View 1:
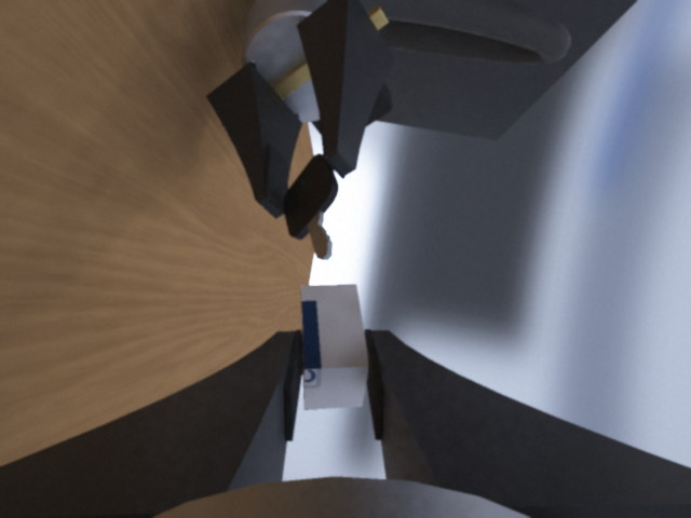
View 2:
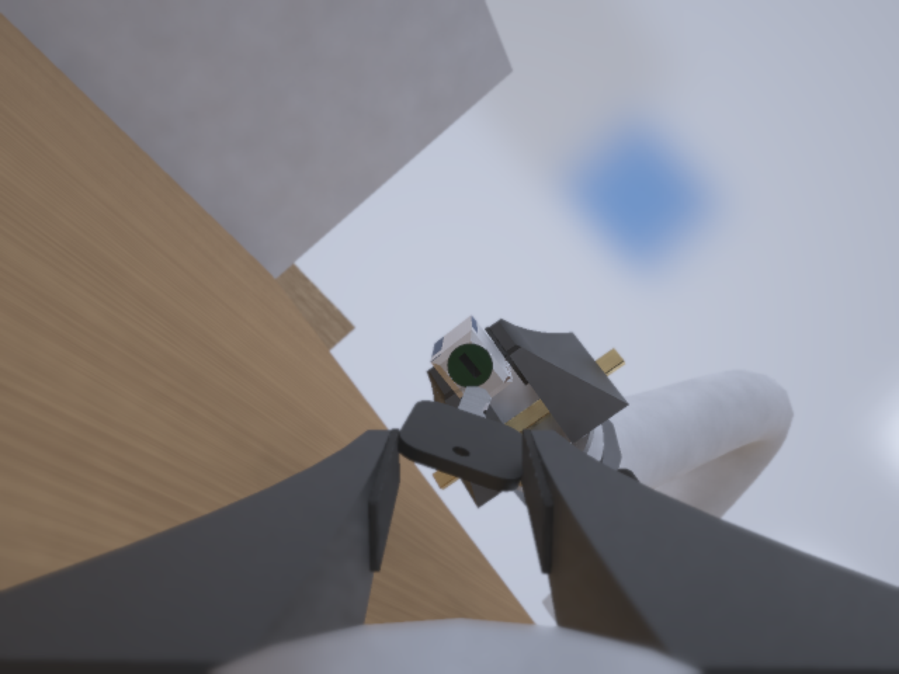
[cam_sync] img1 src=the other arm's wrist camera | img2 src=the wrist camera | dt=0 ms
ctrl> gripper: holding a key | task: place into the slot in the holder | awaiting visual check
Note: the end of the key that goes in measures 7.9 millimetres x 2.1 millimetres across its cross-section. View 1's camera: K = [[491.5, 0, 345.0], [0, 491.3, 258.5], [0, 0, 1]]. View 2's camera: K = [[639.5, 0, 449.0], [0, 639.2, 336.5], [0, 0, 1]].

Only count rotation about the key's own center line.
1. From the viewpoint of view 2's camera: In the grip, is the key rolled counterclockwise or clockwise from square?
Clockwise
